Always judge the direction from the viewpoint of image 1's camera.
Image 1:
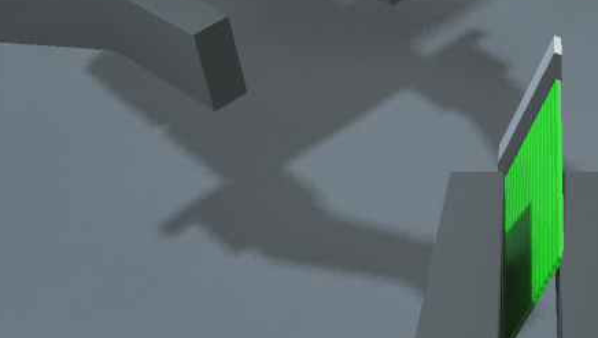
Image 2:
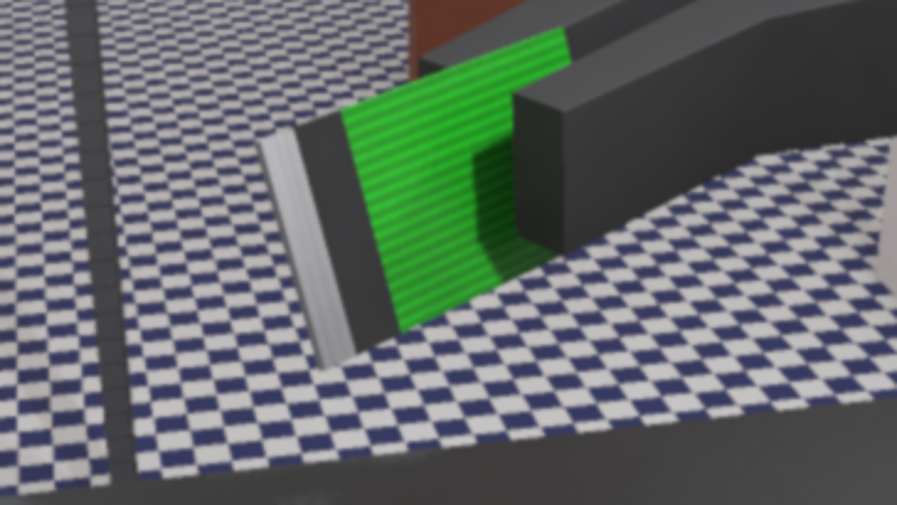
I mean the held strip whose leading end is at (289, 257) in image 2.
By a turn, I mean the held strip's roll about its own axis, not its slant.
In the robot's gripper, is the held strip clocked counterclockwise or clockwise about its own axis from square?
clockwise
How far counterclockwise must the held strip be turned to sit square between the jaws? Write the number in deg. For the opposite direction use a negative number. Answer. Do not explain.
21
